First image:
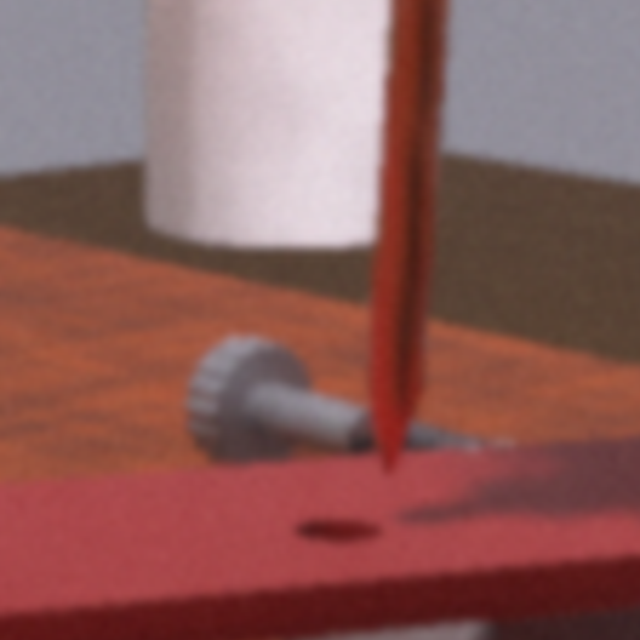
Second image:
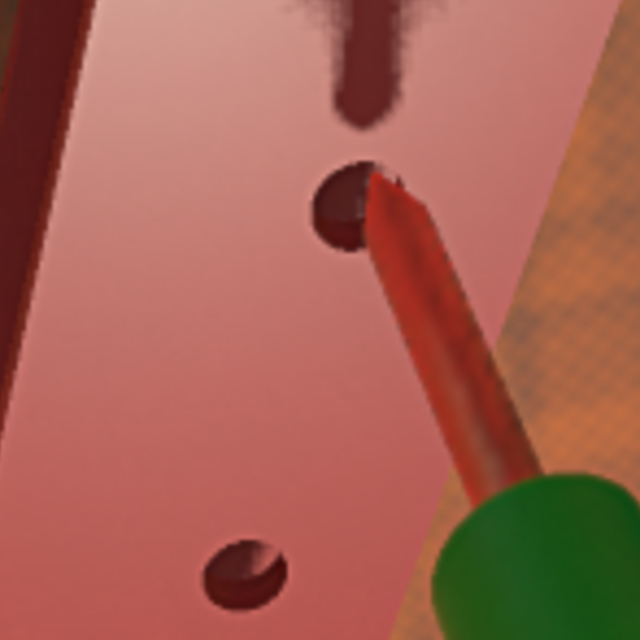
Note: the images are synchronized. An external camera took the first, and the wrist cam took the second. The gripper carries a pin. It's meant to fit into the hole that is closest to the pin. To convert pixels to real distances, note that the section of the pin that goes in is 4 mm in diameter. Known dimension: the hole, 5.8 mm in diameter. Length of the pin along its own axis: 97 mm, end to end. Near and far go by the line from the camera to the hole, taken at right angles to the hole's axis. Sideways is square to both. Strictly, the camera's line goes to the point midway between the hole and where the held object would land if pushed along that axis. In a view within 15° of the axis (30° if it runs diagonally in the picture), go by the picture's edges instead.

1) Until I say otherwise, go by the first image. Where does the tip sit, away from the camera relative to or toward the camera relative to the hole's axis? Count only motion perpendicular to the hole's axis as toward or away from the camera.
away
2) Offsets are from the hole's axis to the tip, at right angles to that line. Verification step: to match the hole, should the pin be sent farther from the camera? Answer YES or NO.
NO
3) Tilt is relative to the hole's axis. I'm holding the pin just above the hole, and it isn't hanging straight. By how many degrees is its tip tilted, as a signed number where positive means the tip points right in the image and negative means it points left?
-2°
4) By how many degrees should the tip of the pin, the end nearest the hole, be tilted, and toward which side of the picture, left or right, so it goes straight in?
2° to the right
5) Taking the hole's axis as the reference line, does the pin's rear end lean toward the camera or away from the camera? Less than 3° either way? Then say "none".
toward
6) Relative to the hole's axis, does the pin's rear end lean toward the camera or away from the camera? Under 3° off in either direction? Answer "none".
toward
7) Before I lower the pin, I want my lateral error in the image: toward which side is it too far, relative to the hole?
The right.
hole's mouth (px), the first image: (338, 530)
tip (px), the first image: (388, 473)
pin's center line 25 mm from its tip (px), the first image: (413, 104)
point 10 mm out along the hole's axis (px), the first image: (341, 383)
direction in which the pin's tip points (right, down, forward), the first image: [-0.07, 0.95, 0.30]
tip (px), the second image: (374, 175)
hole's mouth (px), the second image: (358, 207)
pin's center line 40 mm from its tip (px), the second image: (550, 590)
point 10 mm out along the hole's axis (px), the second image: (381, 296)
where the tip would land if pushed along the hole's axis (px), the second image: (366, 146)
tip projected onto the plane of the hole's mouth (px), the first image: (387, 523)
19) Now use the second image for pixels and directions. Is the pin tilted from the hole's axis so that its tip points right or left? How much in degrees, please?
left, 4°
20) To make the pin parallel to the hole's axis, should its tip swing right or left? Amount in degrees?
right, 4°
